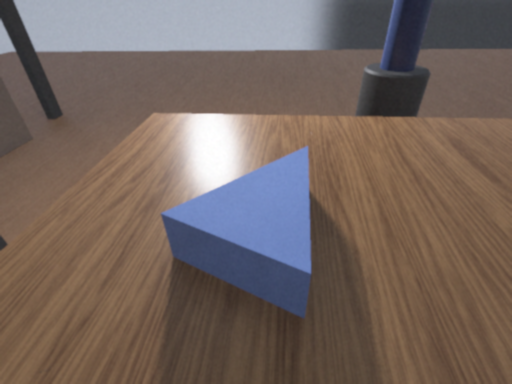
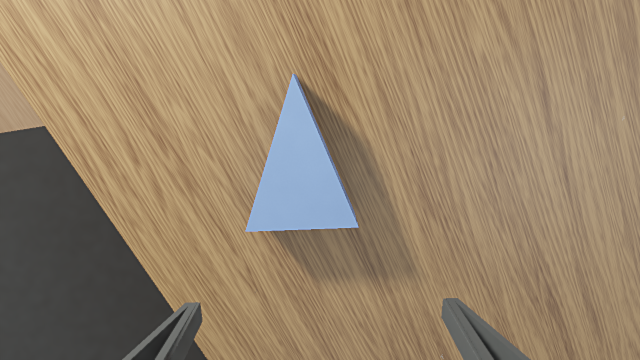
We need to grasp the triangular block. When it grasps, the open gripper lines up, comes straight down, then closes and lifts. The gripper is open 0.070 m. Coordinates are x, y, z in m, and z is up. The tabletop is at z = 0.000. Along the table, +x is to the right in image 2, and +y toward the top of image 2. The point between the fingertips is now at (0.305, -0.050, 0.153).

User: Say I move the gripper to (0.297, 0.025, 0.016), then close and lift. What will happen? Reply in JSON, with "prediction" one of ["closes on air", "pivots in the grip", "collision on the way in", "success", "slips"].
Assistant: {"prediction": "closes on air"}

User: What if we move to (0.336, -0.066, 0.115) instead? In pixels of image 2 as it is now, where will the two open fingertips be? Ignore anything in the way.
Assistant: (311, 285) and (480, 282)

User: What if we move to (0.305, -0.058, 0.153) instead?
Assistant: (204, 335) and (439, 331)
